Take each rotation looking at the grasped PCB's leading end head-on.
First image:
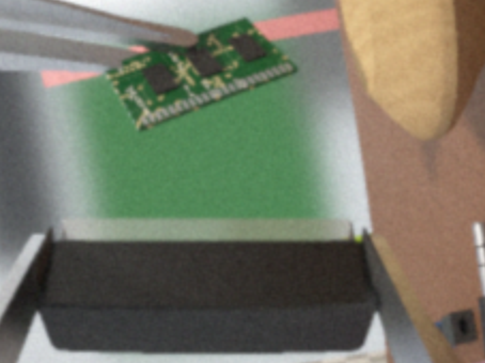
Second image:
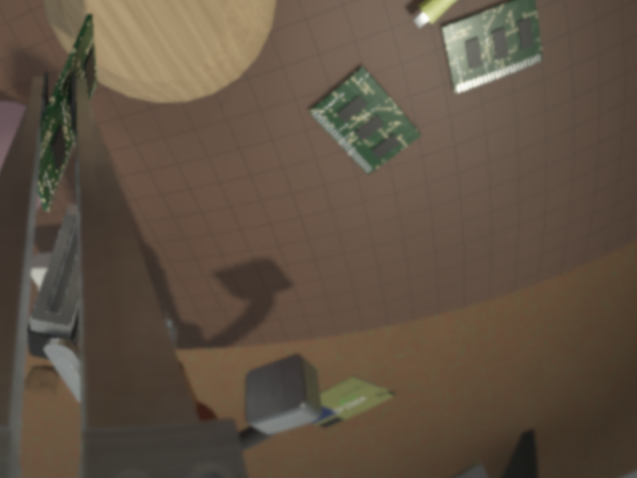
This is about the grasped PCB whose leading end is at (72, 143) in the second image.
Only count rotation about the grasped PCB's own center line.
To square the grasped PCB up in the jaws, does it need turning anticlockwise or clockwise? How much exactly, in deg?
Clockwise, 18 degrees

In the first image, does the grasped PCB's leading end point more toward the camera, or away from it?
Toward

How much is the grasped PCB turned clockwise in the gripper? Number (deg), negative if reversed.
-18
